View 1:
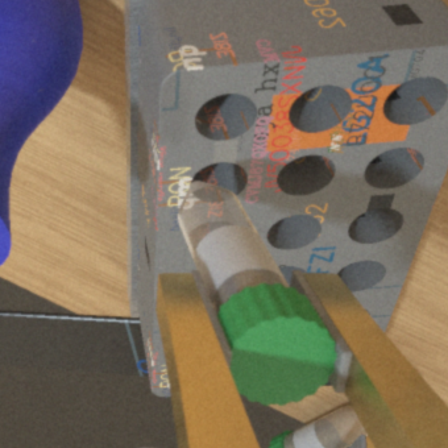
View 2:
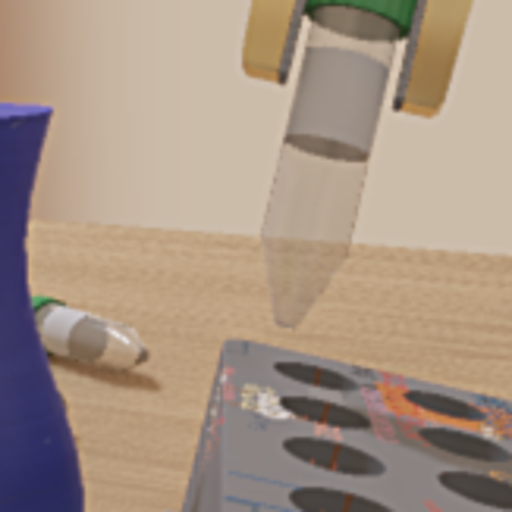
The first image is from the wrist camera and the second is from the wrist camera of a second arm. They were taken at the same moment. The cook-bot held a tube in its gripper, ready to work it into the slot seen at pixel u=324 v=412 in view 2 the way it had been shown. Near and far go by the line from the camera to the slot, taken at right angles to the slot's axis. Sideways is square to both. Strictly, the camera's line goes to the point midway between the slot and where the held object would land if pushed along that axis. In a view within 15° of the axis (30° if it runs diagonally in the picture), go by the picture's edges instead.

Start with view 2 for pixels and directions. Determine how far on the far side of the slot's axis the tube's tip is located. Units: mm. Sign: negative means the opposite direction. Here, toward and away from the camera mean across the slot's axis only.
10

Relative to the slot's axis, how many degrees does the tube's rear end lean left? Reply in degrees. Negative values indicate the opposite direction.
1

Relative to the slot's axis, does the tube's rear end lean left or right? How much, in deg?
left, 1°

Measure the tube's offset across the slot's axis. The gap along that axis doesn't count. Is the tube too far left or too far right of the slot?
left

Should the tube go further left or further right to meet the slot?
right

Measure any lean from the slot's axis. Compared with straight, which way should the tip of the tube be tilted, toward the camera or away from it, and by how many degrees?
Away from the camera, 18°

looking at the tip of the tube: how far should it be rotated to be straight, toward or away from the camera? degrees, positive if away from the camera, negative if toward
+18°
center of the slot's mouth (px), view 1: (218,182)
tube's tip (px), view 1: (196,187)
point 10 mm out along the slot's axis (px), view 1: (227,208)
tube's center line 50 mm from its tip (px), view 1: (253,304)
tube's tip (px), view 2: (285,325)
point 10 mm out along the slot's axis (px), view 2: (339,357)
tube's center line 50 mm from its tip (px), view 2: (348,58)
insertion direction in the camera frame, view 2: [-0.24, 0.96, 0.16]
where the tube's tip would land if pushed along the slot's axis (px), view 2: (270,384)
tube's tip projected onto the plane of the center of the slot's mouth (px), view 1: (188,159)

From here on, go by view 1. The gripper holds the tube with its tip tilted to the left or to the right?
The tip is tilted to the left.

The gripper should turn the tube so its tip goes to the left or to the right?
So the tip goes to the right.
